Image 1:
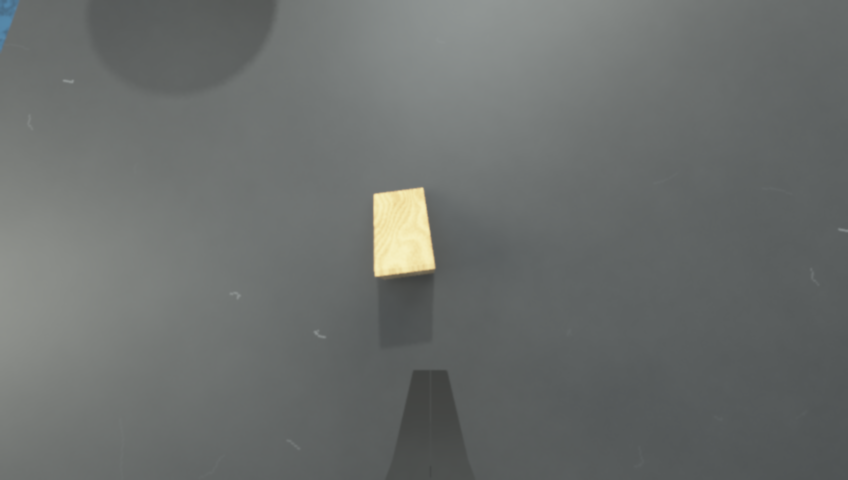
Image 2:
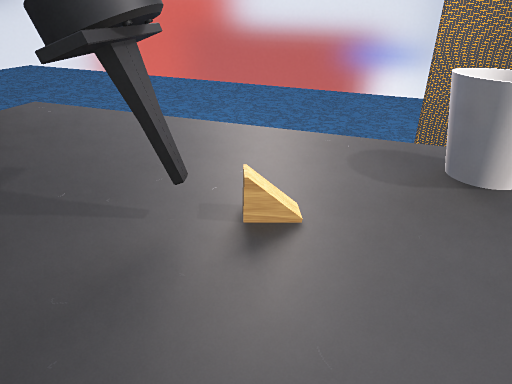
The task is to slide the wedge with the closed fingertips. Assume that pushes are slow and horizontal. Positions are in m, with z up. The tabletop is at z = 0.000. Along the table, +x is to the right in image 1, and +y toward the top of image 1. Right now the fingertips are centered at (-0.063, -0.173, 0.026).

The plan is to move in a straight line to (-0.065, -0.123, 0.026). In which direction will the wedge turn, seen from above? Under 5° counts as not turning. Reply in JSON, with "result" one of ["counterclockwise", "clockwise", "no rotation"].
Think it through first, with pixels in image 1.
The push goes from (430, 376) to (424, 241).
In image 1, it goes mostly up.
The center of mass is at (403, 242). Projected to the push's height, it's at (401, 237).
The push's line passes right of the center of mass.
Pushing up, right of the center of mass, turns it counterclockwise.
Answer: {"result": "counterclockwise"}
